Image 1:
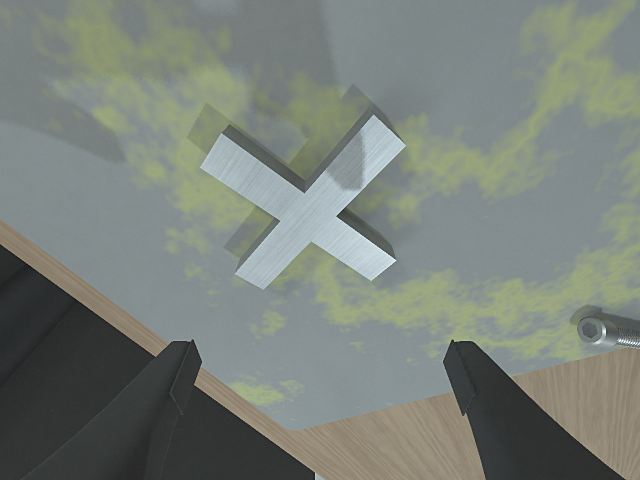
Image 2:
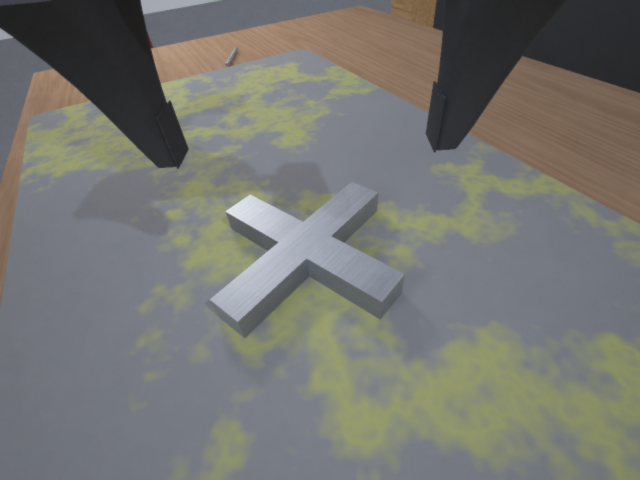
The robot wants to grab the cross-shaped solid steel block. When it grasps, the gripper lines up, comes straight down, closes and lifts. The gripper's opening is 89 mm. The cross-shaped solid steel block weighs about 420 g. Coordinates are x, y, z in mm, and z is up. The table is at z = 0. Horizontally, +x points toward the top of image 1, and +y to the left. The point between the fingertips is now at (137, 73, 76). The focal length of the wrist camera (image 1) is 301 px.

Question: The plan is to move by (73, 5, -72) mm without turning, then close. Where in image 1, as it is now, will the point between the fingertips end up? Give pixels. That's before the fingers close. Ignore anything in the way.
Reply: (311, 92)

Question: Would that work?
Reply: No.
